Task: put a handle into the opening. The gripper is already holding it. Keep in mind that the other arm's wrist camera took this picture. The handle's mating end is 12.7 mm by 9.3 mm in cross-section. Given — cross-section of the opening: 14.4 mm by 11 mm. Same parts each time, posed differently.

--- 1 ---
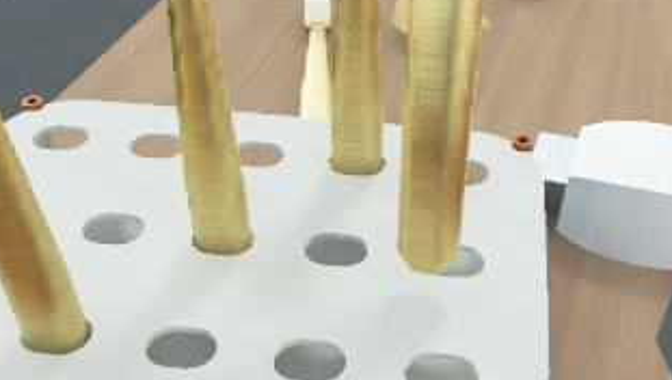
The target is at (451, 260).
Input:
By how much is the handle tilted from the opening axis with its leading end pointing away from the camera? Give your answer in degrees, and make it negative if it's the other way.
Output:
-11.5
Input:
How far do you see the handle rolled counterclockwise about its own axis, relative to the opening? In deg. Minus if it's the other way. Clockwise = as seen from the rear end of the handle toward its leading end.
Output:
-14.5
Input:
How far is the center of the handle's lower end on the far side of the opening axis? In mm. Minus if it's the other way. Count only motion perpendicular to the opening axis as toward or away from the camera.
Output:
-11.3

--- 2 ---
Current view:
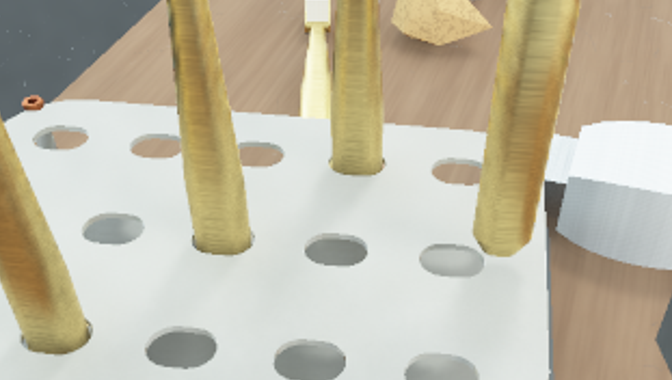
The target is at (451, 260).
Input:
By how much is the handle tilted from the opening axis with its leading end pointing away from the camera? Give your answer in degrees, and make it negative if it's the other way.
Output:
-6.2
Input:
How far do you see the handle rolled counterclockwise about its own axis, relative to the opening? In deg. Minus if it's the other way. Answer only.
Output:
+6.5

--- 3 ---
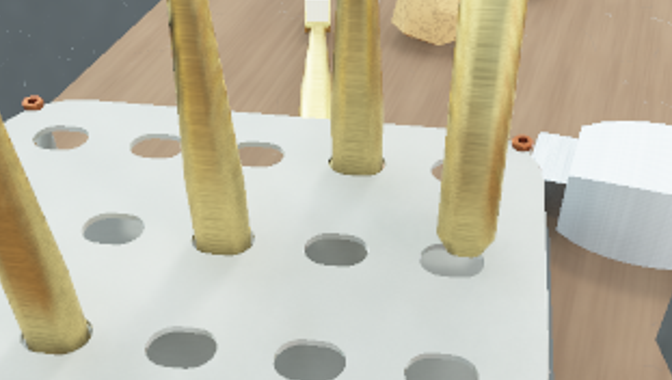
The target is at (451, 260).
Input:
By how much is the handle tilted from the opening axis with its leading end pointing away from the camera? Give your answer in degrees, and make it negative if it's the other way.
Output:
-15.8
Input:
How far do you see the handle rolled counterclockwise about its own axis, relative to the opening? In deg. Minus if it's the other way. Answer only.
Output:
0.0

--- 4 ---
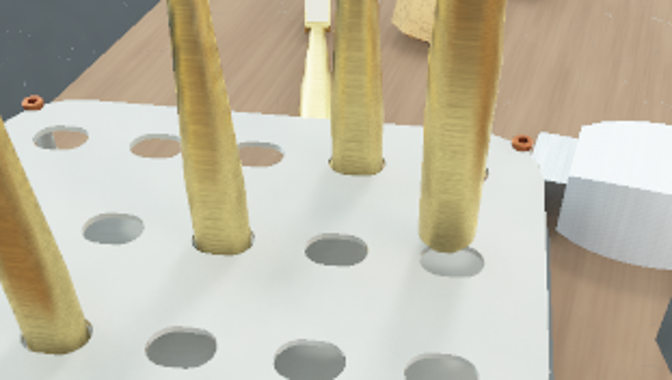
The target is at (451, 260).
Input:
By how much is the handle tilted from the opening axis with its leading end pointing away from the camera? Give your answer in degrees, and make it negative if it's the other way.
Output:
+11.1
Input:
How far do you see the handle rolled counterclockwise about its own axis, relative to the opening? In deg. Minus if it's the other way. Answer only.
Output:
-0.9
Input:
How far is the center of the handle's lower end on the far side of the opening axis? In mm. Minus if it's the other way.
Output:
+4.8

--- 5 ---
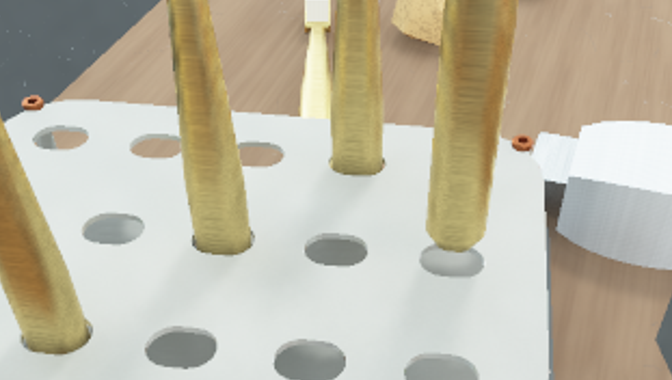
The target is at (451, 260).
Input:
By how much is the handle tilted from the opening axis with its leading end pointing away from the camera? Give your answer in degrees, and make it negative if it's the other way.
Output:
0.0
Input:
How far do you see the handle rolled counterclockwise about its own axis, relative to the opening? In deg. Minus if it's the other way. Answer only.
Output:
0.0
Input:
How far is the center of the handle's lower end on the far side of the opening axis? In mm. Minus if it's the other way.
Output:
0.0
